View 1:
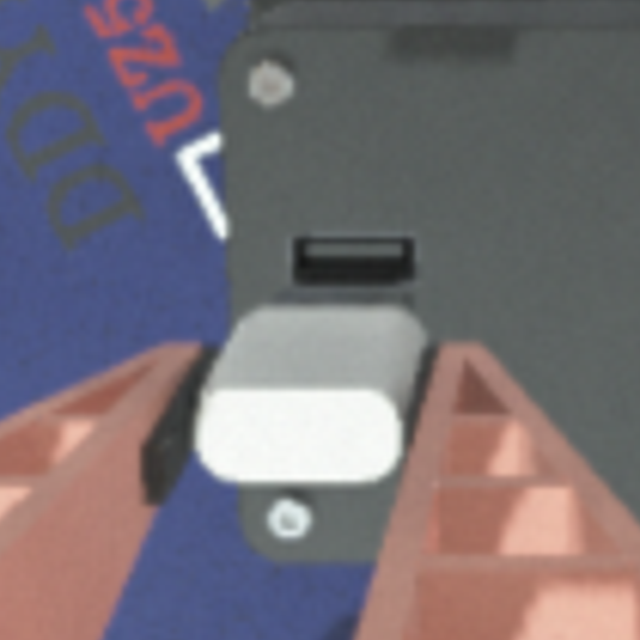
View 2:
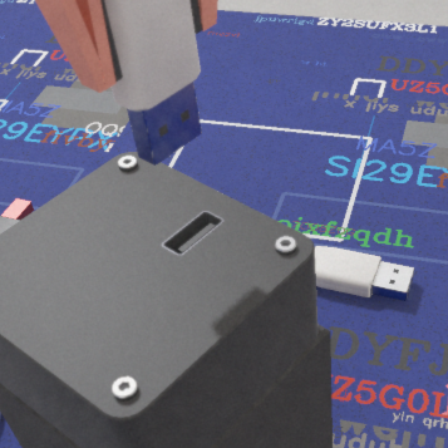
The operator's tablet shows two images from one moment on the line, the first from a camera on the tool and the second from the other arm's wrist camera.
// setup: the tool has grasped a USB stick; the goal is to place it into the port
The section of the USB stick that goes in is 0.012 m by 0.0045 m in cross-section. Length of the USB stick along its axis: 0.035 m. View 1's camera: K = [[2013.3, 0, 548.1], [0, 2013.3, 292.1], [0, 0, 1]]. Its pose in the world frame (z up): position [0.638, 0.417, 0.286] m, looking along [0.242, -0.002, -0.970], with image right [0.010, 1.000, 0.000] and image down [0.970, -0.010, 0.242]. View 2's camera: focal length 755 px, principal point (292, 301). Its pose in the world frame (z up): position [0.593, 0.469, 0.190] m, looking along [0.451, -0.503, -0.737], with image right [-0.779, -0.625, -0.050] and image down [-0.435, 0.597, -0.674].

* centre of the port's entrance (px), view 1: (354, 260)
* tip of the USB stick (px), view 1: (345, 314)
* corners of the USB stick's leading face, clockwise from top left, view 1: (278, 290), (410, 290), (411, 338), (279, 338)
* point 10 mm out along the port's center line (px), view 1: (344, 284)
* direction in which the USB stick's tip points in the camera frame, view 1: [0.00, -0.24, 0.97]
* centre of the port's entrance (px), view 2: (193, 232)
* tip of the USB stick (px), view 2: (170, 145)
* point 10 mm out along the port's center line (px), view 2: (185, 194)
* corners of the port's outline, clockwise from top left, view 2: (162, 244), (205, 211), (223, 220), (180, 255)
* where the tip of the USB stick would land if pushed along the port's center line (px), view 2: (189, 236)
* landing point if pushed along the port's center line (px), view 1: (366, 258)
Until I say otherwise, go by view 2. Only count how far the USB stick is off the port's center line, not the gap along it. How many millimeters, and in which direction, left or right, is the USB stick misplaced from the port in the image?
0.9 mm, left
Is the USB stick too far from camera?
No
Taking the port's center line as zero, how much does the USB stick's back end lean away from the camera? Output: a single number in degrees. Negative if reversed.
0
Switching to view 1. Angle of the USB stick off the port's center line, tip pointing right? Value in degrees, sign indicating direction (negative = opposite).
0
